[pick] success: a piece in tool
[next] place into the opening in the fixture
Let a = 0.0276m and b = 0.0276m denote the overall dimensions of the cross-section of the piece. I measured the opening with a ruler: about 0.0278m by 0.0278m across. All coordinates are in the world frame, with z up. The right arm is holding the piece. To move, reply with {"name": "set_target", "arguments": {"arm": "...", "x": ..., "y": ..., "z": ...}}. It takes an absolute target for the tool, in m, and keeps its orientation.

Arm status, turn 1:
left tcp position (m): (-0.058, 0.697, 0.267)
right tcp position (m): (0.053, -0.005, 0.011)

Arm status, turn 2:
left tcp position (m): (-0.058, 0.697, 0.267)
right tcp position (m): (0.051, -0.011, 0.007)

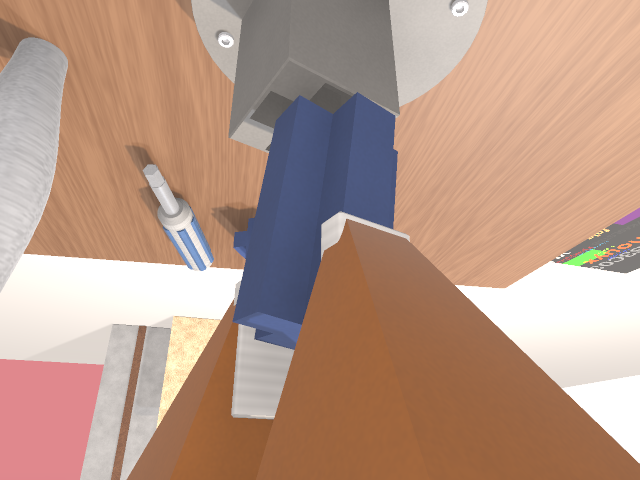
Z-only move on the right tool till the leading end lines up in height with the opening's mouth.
{"name": "set_target", "arguments": {"arm": "right", "x": 0.051, "y": -0.011, "z": 0.002}}
